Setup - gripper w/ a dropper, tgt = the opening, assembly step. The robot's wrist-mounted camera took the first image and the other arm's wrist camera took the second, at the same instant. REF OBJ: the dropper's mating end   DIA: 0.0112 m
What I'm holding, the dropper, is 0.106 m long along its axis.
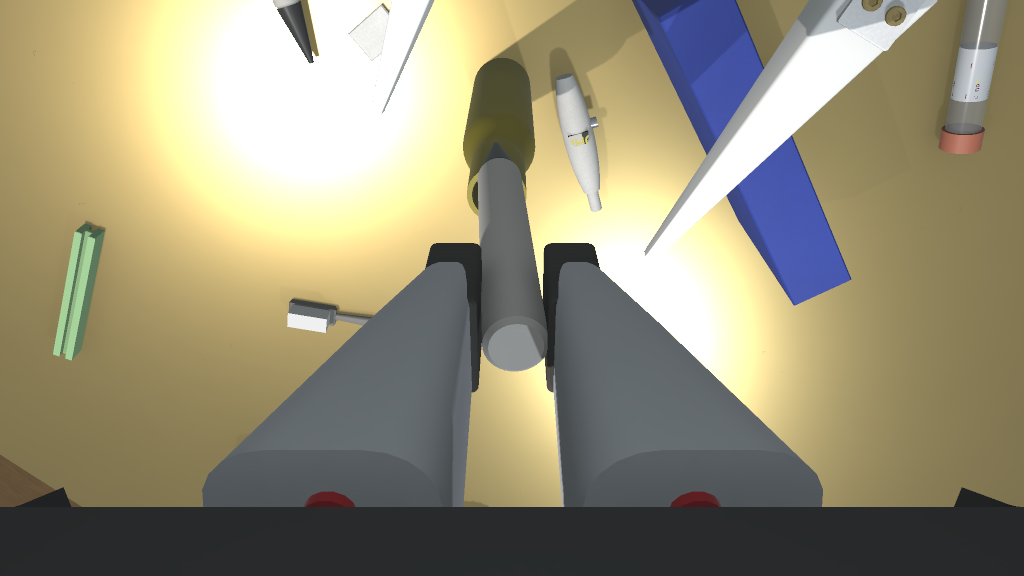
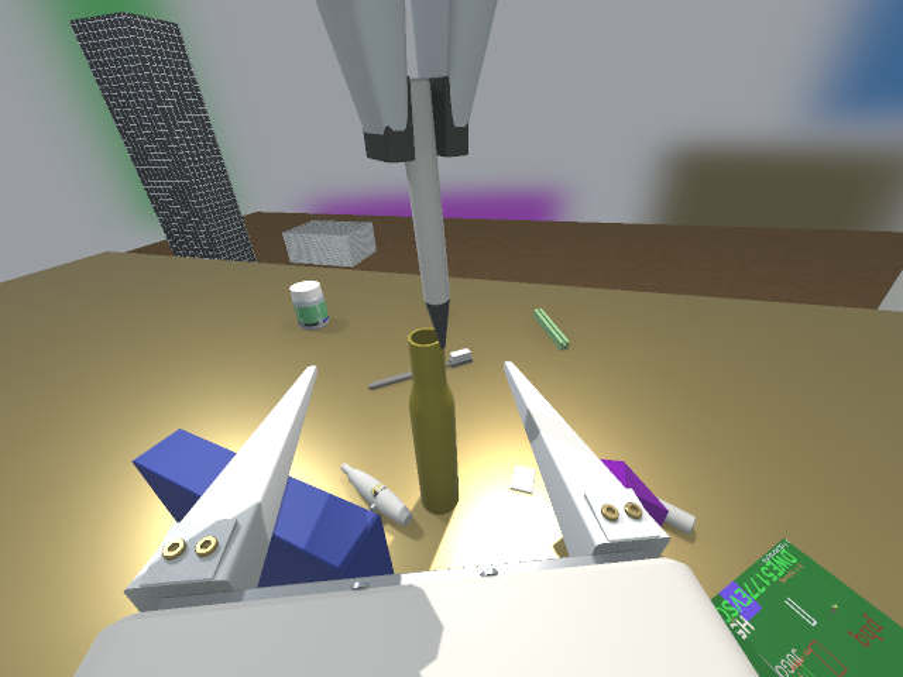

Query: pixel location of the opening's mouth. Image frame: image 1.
(496,195)
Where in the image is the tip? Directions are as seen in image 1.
(496,145)
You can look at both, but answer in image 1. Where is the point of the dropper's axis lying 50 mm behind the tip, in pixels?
(503,214)
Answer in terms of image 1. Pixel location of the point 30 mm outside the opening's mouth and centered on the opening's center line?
(494,237)
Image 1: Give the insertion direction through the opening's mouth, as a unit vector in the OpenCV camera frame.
[0.00, -0.51, 0.86]
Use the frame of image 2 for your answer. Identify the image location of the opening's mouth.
(425,336)
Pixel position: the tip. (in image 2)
(443,347)
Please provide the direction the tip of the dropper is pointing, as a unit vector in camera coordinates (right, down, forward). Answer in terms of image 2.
[0.08, 0.84, 0.54]
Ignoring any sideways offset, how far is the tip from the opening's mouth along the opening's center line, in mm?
2 mm
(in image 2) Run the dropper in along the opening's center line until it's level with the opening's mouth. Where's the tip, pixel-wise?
(443,350)
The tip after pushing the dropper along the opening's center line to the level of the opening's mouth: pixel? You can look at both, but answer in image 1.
(496,144)
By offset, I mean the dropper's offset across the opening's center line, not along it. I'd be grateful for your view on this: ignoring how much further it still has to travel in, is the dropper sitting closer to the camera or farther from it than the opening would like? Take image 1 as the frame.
closer
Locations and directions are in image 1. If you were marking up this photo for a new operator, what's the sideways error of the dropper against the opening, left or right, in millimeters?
Left, 1 mm
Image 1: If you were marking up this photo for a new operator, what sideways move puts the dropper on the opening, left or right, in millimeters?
Right, 1 mm
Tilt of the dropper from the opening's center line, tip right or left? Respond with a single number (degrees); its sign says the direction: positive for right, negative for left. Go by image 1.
-3
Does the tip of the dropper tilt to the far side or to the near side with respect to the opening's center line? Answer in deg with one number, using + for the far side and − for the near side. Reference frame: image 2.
1
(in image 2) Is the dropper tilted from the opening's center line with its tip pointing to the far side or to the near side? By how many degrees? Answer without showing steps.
far side, 1°
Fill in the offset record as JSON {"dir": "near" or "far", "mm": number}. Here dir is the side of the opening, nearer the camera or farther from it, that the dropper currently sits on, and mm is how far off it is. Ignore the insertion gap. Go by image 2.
{"dir": "near", "mm": 14}
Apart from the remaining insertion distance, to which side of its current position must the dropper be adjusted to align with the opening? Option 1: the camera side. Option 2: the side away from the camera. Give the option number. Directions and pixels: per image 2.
2
